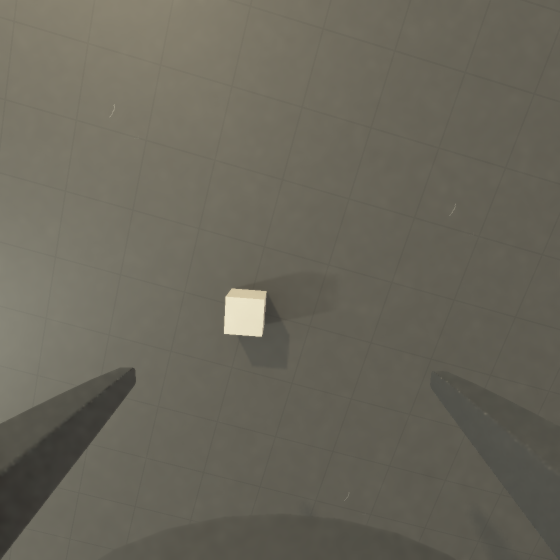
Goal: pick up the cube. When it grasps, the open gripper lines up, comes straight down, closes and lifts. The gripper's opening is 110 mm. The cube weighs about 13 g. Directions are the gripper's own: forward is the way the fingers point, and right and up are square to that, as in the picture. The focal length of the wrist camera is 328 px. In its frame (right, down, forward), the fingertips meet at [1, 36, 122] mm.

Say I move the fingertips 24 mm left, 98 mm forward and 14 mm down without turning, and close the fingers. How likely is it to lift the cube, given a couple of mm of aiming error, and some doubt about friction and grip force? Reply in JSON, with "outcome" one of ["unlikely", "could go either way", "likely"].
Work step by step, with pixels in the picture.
Open fingertips: [166, 325] and [328, 327]
Their height above the table: 11 mm
Way in: clear.
The fingers overlap it by 13 mm from their tips.
Width at the pads: 24 mm
Once gripped, the pads press on it head-on.
Weight: about 13 g
Center of mass: [246, 311], 11 mm horizontally from the middle of where it's gripped
The pads can hold that.
Answer: {"outcome": "likely"}
